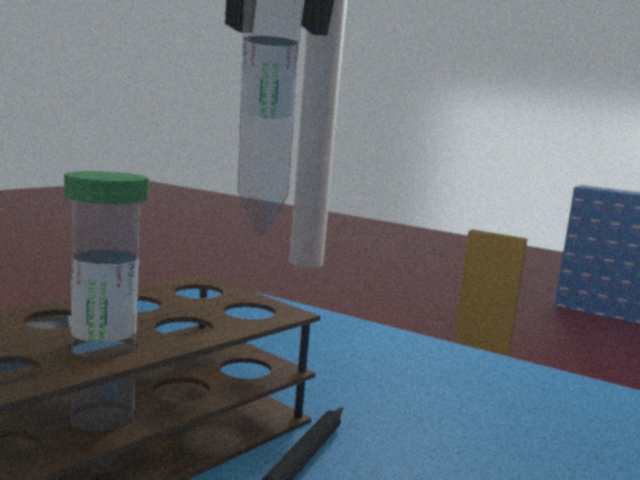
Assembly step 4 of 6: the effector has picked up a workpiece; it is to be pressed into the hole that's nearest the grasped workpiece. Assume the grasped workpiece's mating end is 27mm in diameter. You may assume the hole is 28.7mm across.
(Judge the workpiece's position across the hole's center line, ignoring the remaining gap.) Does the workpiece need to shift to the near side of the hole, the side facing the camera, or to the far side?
near
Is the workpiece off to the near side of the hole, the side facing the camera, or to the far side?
far
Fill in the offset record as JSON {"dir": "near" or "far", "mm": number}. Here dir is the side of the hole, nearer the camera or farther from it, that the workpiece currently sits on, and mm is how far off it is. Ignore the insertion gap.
{"dir": "far", "mm": 6.3}
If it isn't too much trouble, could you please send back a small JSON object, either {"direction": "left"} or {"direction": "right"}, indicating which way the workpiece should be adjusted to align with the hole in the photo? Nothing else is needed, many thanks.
{"direction": "left"}
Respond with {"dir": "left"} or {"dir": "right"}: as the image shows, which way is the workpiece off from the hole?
{"dir": "right"}
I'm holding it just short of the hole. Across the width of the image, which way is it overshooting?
To the right.
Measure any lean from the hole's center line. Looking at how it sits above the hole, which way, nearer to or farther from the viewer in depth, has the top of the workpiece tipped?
Toward the viewer
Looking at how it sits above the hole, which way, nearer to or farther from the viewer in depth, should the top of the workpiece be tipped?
Away from the viewer
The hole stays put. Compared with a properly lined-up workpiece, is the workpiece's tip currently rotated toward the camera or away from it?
The tip is rotated 15° away from the camera.
